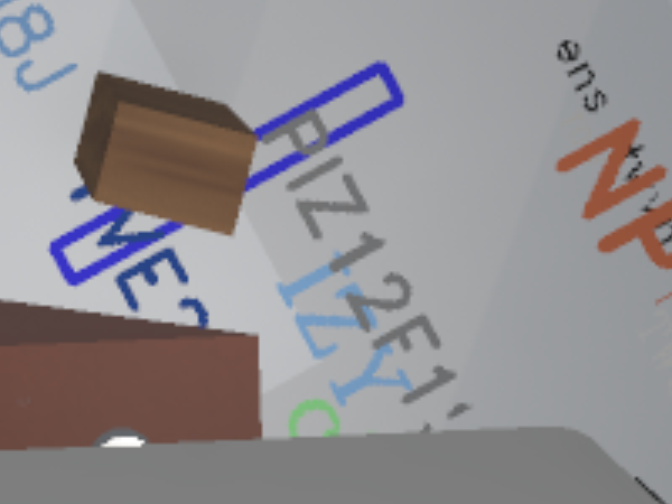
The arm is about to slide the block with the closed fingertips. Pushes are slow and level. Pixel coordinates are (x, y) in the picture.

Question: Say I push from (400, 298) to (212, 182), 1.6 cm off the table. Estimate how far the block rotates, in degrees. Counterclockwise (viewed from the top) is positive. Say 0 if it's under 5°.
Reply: 0
